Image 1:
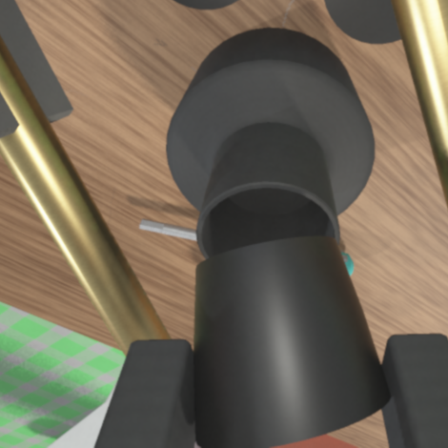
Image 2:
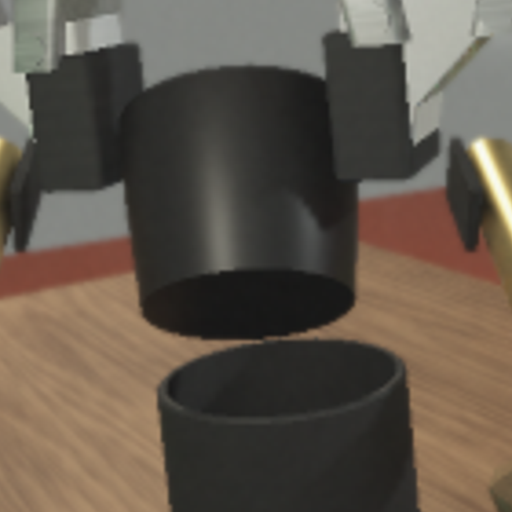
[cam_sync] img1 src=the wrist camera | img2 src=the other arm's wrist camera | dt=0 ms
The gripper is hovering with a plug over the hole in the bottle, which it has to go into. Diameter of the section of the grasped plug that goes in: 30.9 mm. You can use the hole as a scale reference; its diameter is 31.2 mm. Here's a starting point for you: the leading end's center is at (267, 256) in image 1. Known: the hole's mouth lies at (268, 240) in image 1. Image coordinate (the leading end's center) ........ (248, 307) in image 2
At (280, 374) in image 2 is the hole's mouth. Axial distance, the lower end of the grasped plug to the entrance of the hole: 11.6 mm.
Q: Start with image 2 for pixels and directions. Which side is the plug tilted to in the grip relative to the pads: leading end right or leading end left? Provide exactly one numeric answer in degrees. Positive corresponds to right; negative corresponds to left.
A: 10.0
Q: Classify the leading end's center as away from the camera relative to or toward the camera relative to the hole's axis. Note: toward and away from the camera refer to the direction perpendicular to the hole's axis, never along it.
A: Toward
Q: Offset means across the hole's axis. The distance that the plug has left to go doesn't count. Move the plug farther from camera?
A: Yes
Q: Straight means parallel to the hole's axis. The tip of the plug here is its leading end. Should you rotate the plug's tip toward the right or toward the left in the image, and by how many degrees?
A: Toward the right, 2.3°
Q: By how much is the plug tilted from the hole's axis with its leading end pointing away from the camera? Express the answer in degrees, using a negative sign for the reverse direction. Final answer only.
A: -34.4
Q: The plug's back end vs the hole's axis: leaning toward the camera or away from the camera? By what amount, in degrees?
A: Away, 34.4°
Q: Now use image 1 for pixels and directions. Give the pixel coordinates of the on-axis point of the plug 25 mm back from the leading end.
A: (293, 402)
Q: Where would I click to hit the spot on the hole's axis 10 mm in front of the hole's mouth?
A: (267, 275)
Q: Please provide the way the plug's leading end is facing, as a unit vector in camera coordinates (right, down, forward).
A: [-0.19, -0.90, 0.39]
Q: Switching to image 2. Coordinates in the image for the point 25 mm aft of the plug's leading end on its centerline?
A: (238, 133)
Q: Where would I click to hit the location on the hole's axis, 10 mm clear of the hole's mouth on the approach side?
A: (273, 302)
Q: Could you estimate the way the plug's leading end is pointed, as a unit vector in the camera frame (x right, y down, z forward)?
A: [0.05, 0.89, -0.46]
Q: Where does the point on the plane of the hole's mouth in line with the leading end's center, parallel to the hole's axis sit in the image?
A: (257, 394)
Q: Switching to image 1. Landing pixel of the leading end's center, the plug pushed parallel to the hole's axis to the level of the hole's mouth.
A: (269, 216)
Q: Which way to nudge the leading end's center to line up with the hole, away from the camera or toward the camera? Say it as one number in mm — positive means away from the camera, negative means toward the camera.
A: 8
